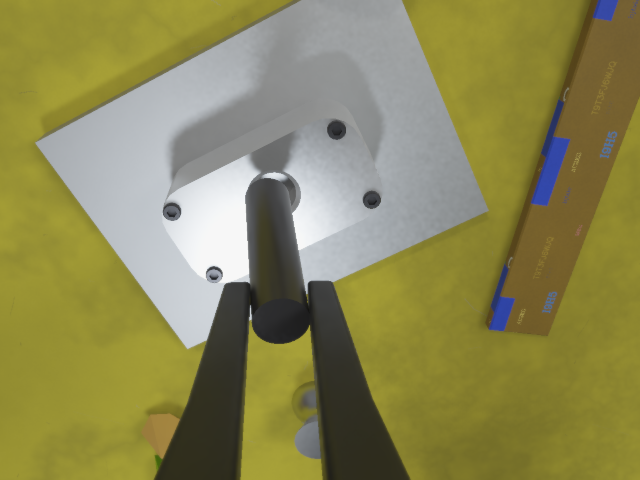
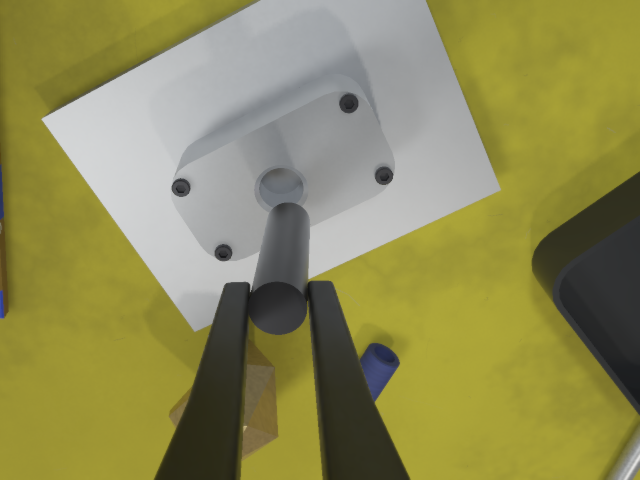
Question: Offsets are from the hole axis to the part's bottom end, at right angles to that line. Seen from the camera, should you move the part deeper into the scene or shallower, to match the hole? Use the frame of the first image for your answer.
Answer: Deeper
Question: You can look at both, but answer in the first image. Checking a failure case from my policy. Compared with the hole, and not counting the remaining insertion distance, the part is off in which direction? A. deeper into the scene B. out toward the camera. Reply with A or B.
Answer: B
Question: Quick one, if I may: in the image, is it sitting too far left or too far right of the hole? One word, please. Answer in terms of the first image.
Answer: left
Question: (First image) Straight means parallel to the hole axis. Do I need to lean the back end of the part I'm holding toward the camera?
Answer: Yes.
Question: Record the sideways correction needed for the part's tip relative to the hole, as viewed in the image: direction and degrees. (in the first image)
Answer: Right, 4°
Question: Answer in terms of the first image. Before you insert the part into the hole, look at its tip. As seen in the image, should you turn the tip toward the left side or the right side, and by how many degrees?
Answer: The right side, 4 degrees
